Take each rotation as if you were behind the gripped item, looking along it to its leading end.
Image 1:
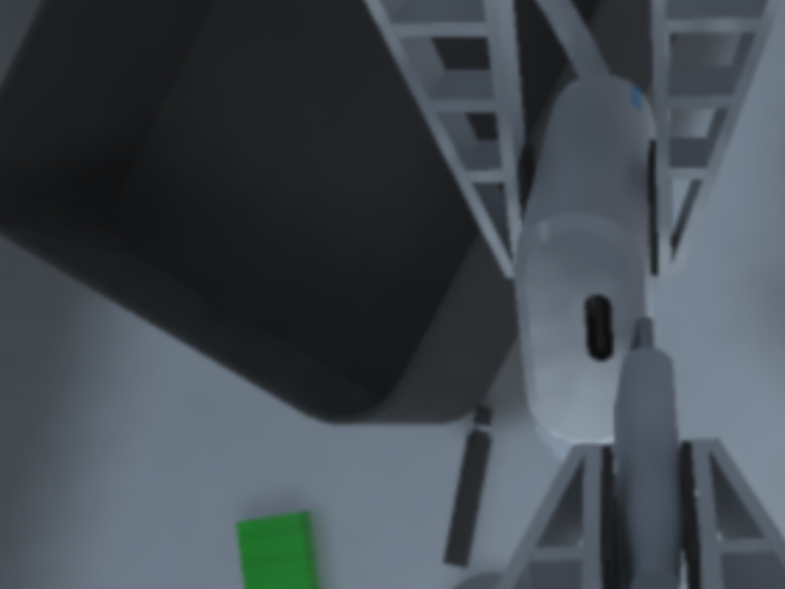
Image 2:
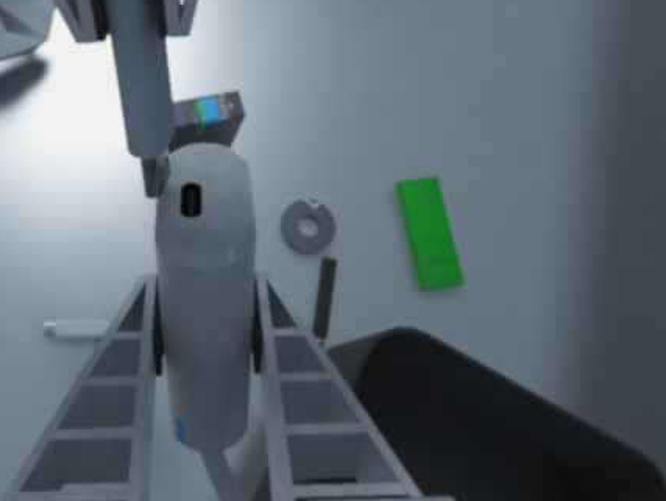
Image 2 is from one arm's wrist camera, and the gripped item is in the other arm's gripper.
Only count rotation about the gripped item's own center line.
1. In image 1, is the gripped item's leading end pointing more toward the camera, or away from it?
Away
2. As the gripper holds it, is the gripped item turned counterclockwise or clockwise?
Clockwise
